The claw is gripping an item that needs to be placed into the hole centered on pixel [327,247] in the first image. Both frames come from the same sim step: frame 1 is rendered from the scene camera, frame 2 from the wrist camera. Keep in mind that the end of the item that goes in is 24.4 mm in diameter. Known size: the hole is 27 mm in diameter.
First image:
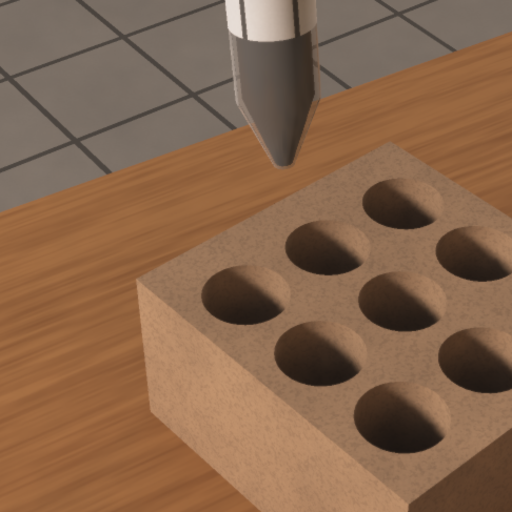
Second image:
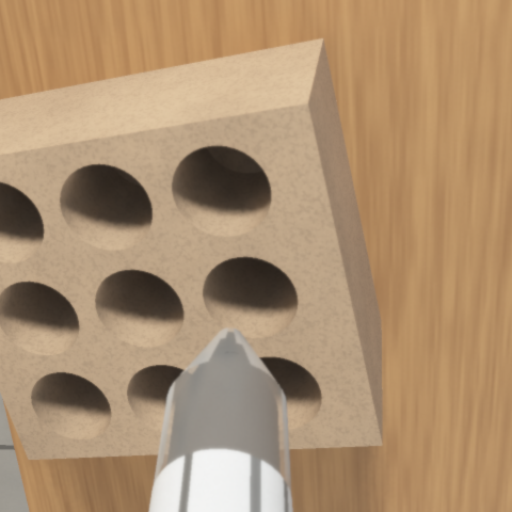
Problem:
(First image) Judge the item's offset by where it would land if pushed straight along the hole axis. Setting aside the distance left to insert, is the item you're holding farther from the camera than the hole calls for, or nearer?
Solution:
Nearer
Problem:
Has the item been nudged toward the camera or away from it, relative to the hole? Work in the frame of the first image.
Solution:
Toward it
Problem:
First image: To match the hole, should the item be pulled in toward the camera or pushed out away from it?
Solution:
Pushed out
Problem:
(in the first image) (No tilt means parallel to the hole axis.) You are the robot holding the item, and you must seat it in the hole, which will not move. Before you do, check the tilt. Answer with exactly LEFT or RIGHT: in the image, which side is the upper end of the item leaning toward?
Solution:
LEFT
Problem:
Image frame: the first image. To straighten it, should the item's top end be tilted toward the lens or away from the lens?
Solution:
Toward the lens, 7 degrees.
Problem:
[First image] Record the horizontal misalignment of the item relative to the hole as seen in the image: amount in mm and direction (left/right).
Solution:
13 mm left
